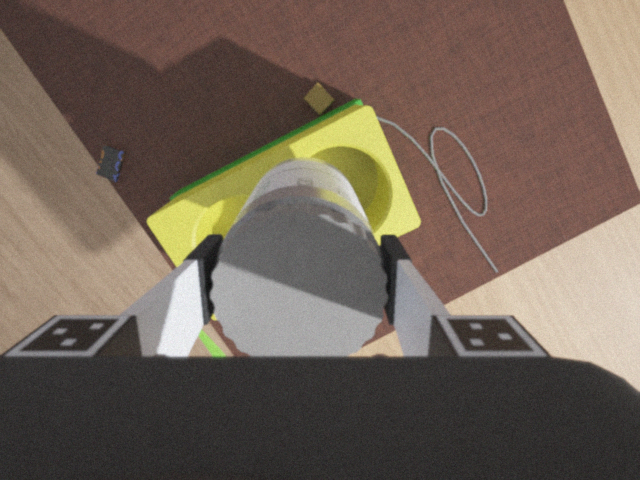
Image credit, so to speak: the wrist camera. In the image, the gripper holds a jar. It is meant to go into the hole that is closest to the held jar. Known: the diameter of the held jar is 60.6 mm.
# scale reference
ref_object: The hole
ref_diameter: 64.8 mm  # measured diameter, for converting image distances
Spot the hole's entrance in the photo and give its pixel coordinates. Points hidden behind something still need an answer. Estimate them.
(340, 197)
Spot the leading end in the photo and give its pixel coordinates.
(304, 208)
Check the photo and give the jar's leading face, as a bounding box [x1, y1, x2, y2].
[256, 160, 352, 253]
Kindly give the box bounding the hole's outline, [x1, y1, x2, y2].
[290, 146, 389, 243]
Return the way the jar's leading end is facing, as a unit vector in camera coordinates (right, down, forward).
[-0.03, -0.33, 0.94]
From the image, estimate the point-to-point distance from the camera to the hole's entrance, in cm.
26.6 cm
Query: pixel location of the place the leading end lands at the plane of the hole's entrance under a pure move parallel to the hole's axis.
(304, 198)
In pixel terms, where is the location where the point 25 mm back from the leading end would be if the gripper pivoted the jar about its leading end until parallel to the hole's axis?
(303, 220)
